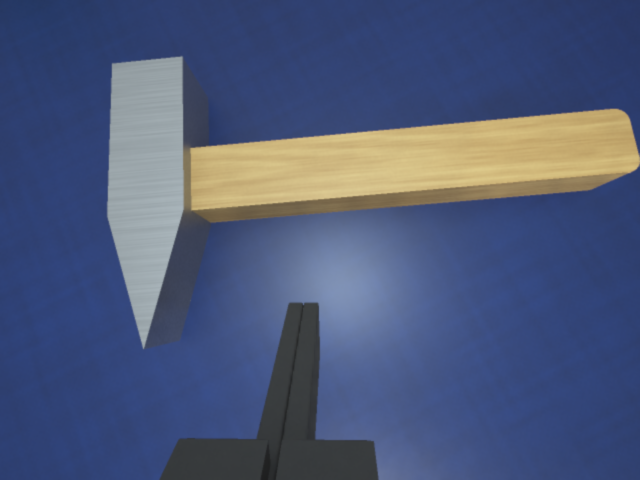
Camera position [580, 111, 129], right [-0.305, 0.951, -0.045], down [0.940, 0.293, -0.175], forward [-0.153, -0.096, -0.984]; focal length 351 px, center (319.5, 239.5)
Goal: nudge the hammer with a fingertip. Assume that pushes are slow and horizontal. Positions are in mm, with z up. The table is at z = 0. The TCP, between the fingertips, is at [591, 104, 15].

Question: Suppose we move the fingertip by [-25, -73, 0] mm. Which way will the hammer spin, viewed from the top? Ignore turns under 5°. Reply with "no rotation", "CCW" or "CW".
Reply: CW
